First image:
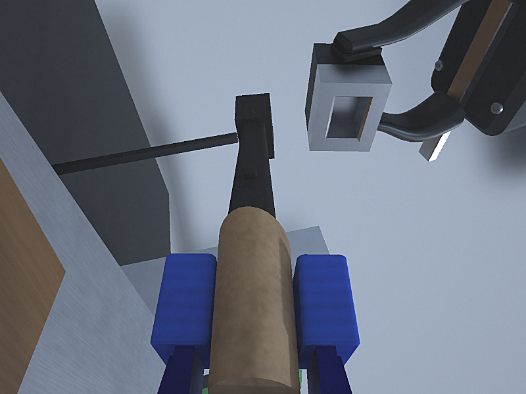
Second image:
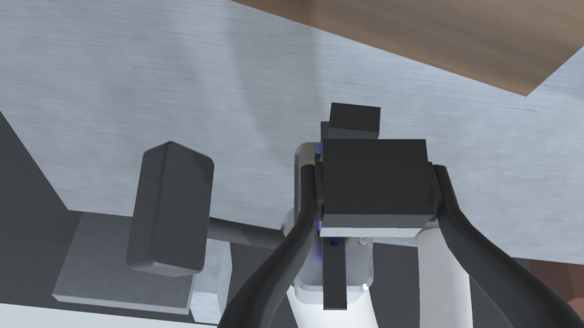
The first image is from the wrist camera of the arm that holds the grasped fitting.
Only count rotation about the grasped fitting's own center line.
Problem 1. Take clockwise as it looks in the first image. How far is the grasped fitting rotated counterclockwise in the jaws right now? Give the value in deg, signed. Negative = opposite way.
7
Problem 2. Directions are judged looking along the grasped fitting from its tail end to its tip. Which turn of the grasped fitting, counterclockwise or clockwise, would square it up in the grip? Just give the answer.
clockwise
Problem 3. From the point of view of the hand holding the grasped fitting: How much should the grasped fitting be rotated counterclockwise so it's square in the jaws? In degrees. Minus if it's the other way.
-7
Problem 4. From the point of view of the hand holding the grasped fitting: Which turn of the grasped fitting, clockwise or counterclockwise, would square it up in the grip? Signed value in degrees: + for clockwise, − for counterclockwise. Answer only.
7
